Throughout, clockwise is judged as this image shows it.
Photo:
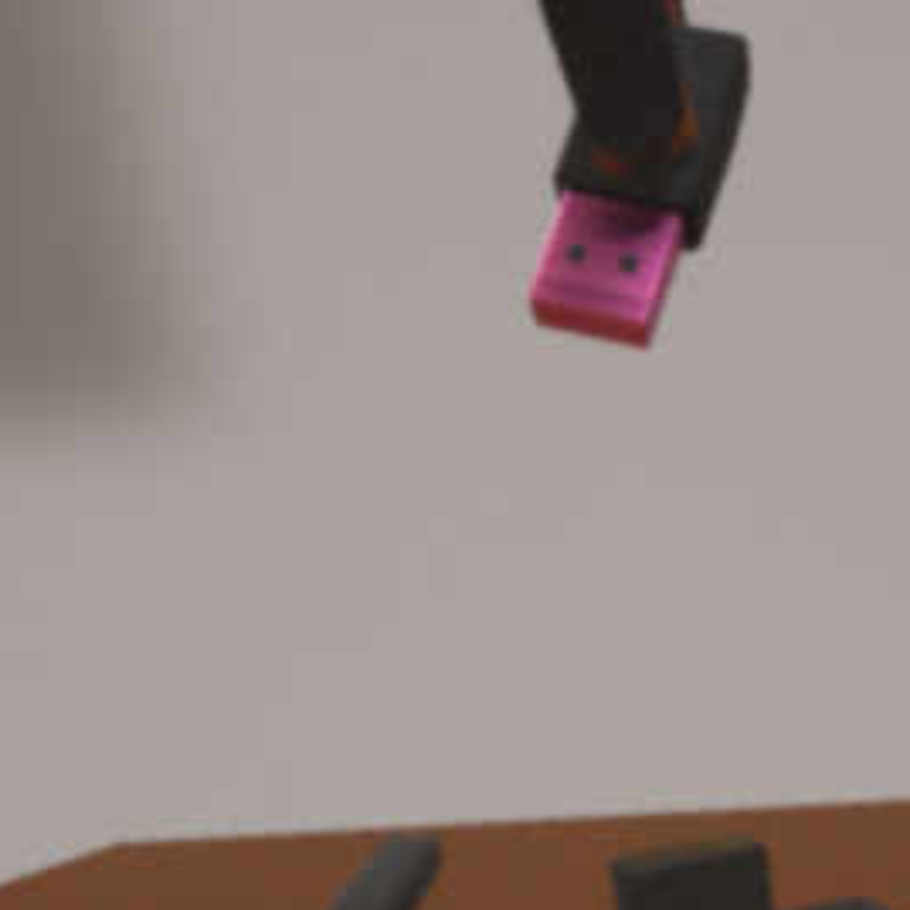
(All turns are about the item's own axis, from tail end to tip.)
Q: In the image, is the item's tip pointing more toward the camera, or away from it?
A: Toward
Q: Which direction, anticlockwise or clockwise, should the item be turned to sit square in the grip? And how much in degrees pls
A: 11.8 deg clockwise
